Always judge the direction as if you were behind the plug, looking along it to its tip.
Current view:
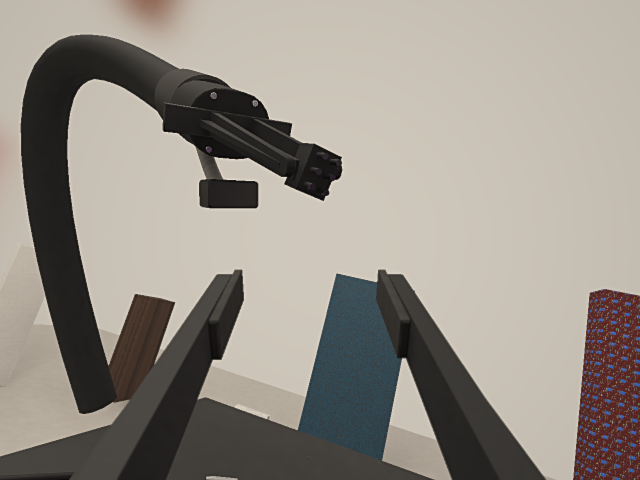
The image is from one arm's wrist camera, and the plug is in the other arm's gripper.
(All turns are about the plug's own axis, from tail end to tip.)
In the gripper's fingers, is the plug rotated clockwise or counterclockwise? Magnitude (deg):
counterclockwise, 18 degrees

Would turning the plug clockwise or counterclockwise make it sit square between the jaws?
clockwise
